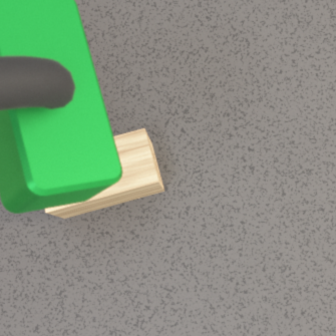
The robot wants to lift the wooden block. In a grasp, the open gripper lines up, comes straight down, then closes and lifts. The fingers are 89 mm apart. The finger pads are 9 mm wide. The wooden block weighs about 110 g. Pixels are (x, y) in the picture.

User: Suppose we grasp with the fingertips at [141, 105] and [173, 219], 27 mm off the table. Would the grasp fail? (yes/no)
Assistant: no
